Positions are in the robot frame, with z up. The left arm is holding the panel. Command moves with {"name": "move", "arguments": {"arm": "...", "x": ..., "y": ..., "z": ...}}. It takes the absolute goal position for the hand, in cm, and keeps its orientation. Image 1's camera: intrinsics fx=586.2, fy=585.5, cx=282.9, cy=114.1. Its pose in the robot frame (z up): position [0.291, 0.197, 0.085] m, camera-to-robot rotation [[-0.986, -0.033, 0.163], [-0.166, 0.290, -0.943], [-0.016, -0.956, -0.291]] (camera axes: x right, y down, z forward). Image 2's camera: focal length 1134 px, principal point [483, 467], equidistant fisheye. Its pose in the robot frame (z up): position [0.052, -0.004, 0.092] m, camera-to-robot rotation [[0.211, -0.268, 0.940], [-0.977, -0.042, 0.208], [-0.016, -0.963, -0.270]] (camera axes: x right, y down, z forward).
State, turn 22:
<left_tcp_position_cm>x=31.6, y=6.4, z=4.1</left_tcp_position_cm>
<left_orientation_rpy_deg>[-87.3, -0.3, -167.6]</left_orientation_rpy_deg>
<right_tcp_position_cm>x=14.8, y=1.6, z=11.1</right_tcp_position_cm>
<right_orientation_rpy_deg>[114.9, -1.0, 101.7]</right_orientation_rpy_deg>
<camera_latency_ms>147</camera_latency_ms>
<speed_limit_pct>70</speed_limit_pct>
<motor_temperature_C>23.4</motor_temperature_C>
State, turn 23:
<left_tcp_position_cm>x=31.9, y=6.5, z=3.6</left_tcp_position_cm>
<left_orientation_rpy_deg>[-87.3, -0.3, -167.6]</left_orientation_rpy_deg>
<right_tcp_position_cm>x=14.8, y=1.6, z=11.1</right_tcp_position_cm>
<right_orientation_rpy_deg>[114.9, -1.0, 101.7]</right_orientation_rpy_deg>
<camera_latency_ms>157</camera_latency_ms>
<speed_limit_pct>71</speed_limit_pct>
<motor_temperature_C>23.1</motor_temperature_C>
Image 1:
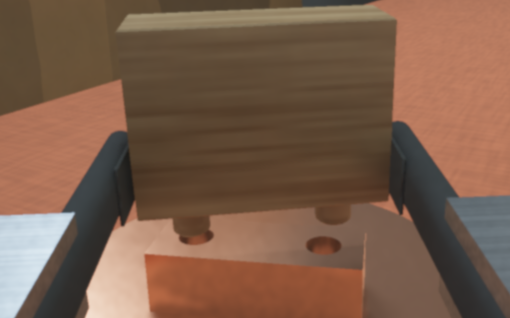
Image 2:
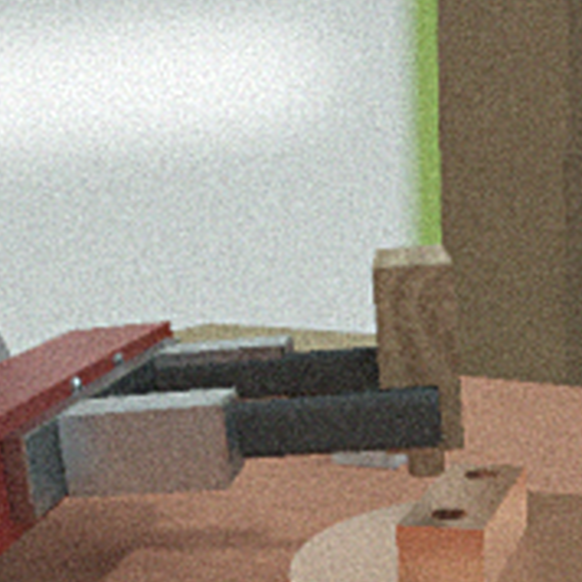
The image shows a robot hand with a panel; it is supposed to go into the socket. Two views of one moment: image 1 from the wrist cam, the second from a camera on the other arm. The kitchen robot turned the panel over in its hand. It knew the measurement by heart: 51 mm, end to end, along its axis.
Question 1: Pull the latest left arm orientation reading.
[-87.3, -0.3, -167.6]

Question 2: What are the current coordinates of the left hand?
x=31.9, y=6.5, z=3.6
